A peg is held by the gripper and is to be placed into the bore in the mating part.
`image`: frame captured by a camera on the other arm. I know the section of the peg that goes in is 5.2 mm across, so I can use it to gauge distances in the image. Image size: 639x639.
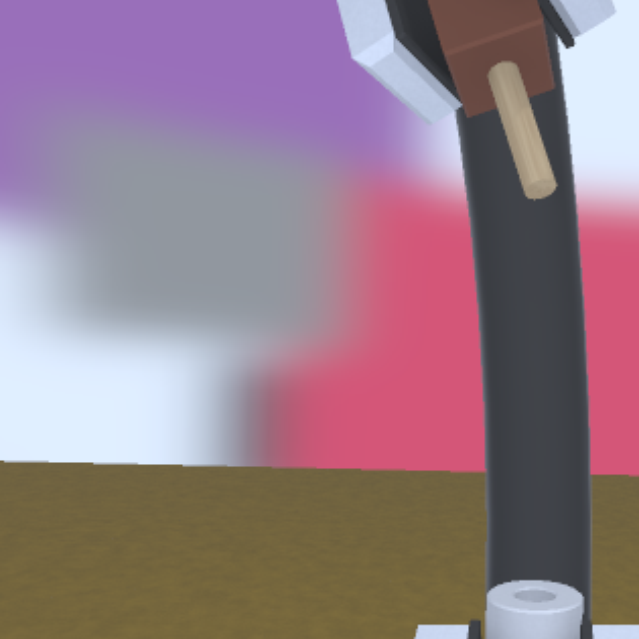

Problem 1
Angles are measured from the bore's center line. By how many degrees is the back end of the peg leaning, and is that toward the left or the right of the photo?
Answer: 18°, toward the left.
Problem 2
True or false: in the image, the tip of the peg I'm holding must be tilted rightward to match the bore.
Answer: False
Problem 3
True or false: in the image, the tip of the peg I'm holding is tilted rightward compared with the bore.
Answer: True
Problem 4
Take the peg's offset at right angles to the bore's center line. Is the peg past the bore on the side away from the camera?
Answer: No
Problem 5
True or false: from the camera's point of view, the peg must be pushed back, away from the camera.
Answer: True
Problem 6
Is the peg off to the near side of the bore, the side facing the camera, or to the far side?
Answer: near
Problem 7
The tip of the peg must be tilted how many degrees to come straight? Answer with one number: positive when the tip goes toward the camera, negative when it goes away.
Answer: -21°
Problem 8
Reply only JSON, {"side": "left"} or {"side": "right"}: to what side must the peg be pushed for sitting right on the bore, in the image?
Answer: {"side": "right"}
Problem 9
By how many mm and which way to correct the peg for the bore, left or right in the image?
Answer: 1.5 mm right
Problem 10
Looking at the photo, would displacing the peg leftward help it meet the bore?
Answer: No
